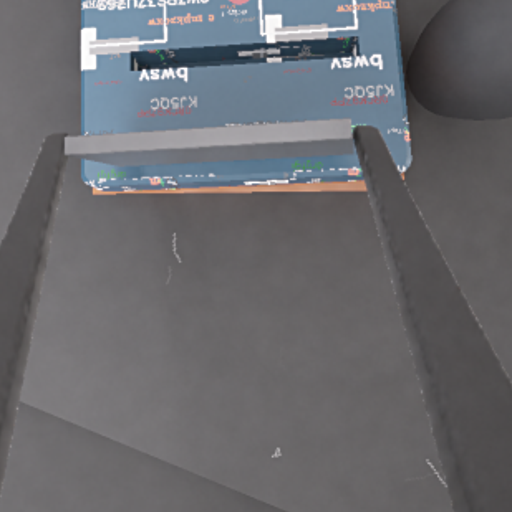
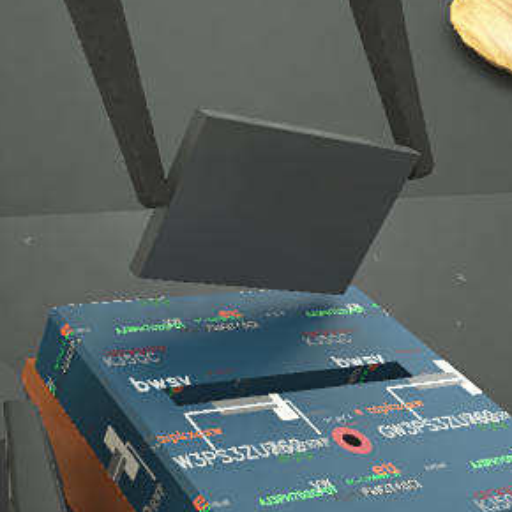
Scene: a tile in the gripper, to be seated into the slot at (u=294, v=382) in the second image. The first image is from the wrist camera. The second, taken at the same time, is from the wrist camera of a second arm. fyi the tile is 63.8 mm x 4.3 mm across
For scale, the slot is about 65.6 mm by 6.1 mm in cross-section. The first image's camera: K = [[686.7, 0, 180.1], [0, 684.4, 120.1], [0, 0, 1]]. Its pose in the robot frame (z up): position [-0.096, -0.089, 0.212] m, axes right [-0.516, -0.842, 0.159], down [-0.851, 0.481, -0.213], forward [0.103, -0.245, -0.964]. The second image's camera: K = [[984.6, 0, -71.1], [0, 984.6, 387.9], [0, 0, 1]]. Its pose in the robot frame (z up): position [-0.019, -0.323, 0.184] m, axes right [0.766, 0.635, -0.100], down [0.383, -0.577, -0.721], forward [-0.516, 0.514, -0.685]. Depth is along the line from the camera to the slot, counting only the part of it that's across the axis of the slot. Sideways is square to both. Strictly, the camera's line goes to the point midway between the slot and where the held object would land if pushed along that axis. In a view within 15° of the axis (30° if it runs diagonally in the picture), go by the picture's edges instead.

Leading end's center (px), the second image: [241, 283]
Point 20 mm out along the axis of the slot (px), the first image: [239, 30]
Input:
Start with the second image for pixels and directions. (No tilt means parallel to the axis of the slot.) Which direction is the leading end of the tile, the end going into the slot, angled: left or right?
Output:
left
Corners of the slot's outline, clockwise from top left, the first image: [129, 51], [358, 36], [360, 56], [130, 71]
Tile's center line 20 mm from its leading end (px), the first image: [216, 145]
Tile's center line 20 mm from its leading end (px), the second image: [279, 206]
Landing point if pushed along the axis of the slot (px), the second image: [232, 305]
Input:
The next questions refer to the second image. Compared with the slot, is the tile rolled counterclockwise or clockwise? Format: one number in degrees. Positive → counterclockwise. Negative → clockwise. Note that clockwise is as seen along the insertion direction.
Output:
-1
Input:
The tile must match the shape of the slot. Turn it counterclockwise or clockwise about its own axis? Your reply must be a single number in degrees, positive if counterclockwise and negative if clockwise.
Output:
1
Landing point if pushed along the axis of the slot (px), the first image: [232, 156]
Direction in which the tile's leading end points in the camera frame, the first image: [0.25, 0.13, 0.96]
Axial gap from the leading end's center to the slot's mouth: 0.006 m
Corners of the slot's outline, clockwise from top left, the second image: [161, 387], [396, 361], [414, 376], [177, 406]
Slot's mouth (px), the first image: [242, 54]
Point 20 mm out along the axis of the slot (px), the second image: [331, 306]
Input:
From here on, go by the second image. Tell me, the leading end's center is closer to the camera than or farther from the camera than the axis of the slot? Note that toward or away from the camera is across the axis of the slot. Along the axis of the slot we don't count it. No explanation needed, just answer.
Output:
Farther
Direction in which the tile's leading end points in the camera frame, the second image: [-0.26, 0.82, 0.50]
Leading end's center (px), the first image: [231, 152]
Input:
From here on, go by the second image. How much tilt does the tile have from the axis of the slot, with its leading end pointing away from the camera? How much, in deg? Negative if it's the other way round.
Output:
-8
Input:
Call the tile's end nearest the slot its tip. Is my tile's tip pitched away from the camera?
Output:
No.
